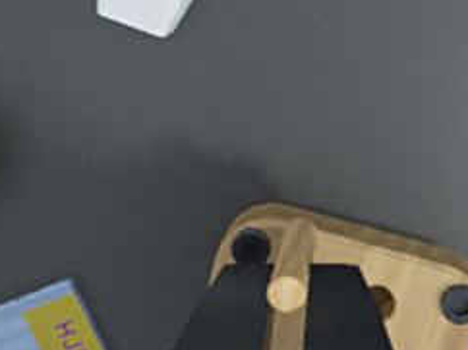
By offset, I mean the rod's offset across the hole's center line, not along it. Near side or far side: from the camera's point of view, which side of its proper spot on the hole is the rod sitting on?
Near side
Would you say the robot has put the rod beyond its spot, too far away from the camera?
No
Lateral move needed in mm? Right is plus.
14 mm
